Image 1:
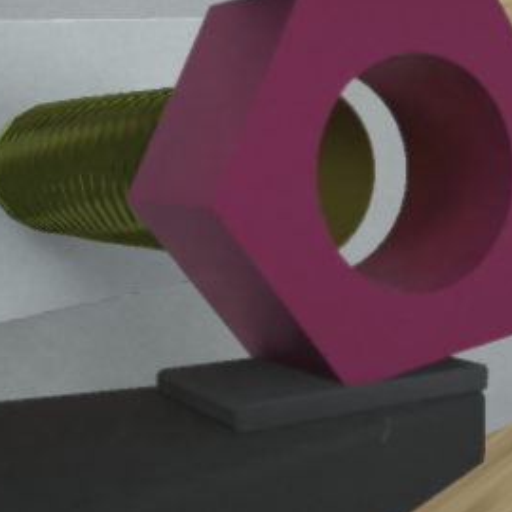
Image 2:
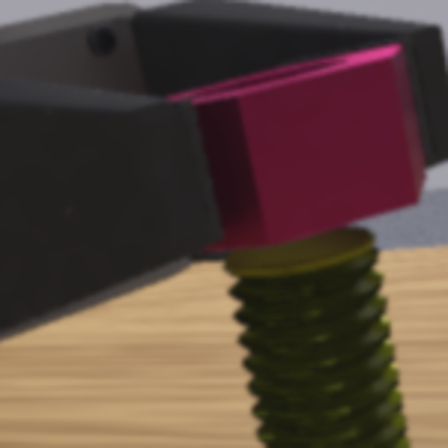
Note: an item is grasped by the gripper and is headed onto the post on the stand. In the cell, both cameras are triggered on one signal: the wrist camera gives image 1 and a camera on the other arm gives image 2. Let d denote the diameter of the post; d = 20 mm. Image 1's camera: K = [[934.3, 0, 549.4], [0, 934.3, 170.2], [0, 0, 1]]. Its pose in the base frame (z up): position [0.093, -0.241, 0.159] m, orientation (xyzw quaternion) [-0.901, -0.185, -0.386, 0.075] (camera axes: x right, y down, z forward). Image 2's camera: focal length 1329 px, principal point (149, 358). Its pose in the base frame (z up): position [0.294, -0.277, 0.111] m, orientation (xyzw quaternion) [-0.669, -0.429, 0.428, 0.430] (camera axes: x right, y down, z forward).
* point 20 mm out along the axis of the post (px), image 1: (426, 173)
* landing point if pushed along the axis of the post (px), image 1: (299, 171)
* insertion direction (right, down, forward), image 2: [0.20, 0.94, 0.26]
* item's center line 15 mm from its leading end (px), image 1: (410, 173)
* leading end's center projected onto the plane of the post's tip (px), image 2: (298, 244)
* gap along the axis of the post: 3.6 mm
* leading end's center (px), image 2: (293, 216)
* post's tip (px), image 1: (299, 171)
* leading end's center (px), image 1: (319, 171)
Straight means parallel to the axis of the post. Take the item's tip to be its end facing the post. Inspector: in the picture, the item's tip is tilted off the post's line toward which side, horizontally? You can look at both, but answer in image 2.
Right
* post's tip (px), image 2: (298, 244)
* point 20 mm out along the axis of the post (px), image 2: (269, 84)
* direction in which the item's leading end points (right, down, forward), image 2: [0.23, 0.95, 0.23]
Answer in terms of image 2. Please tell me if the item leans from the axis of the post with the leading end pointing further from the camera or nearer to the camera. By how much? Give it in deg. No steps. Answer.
nearer, 2°
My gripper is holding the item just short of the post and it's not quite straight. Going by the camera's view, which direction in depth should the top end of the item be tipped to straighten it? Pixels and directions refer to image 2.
Toward the camera
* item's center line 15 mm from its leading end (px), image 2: (268, 96)
